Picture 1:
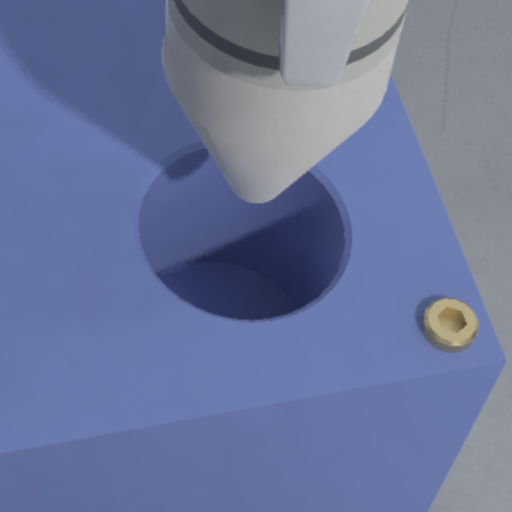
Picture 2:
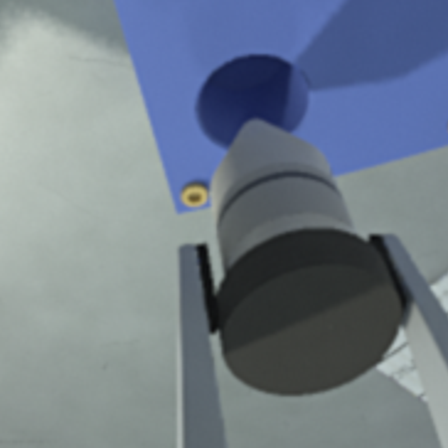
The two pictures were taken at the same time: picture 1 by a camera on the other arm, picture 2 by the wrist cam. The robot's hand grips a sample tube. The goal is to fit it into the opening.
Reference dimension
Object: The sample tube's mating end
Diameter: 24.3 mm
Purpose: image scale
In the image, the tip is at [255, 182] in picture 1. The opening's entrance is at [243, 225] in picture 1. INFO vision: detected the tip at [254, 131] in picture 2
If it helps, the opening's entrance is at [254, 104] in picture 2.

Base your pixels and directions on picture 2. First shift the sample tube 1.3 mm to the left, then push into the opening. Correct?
Not yet. That move goes the wrong way. Tilt the sample tube's rear end 2 degrees further from the camera, pivoting on its tip. Move the sample tube 1.3 mm to the right. Then guide it straight in.
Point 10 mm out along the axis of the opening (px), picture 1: [254, 178]
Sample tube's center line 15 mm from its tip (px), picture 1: [269, 101]
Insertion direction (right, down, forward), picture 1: [-0.13, 0.63, 0.77]
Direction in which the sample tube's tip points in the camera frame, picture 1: [-0.09, 0.65, 0.76]
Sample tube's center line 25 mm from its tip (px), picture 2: [273, 197]
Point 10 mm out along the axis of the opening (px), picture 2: [260, 128]
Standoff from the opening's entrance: 11.2 mm
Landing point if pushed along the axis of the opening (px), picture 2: [248, 104]
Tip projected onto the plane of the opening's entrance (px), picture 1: [243, 234]
